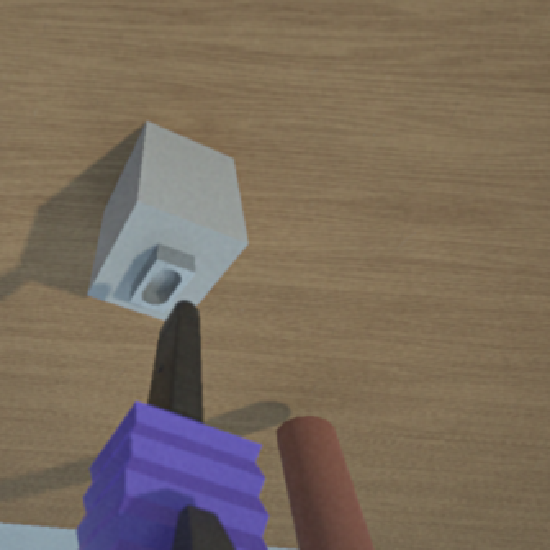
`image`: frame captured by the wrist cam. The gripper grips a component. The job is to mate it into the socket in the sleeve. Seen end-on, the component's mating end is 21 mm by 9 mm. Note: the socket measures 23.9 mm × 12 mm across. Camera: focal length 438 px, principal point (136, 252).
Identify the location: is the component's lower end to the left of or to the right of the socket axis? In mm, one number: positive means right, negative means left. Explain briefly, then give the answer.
Leading end at (179, 314), socket at (161, 288)
Gap along the axis ≈ 25.3 mm
Pushed straight in, it lands at (179, 264)
Its miss has a component of 17.7 px right
Scale that way ≈ 2.45 px/mm
Offset = 17.7 / 2.45 = 7.2 mm
Final answer: +7.2
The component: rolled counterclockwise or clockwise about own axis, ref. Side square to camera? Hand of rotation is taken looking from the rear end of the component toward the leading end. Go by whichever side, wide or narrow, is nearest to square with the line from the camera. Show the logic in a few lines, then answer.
Across its leading end, its midline runs from (170, 311) to (187, 317)
Square to the camera, that would run from (169, 313) to (188, 315)
So it's rolled about 22° clockwise
Final answer: Clockwise
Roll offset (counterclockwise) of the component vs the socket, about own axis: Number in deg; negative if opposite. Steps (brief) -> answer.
Across its leading end, its midline runs from (170, 311) to (187, 317)
Matched to the socket, that would run from (170, 311) to (187, 318)
So it's rolled about 2° counterclockwise
Final answer: +2
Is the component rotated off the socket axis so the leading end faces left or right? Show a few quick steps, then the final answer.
Leading end at (179, 314)
50 mm back along its center line: (169, 447)
If it were straight, that would be at (179, 458)
The difference has a component of 10.4 px left
At about 3.73 px/mm, that's 10.4 / 3.73 = 2.8 mm
Its rear end leans asin(2.8 / 50) = 3° that way, so its leading end points right
Final answer: Right
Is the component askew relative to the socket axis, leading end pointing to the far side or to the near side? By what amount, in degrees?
Far side, 6°
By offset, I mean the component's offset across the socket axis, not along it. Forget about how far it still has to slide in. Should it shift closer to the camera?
No
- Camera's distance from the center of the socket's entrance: 18.5 cm
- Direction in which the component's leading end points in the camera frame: [0.13, -0.59, 0.79]
